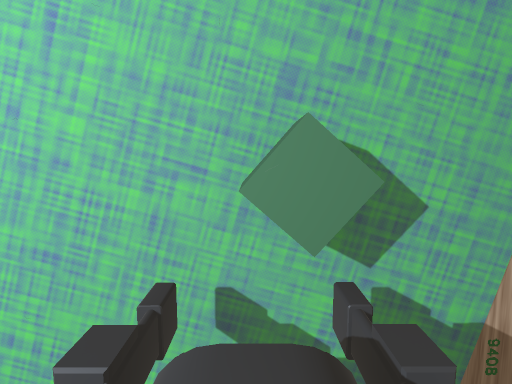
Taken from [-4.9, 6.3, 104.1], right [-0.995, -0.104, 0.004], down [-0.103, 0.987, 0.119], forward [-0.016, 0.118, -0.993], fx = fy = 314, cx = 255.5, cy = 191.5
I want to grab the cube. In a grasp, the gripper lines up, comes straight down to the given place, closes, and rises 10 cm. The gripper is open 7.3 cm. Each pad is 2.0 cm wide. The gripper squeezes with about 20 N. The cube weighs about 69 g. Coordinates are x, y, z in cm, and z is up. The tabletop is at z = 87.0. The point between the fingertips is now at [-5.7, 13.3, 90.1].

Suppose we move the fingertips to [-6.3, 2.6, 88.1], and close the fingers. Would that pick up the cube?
No.

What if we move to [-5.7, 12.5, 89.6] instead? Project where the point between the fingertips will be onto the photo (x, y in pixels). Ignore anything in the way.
[256, 285]

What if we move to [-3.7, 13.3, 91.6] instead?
[208, 318]
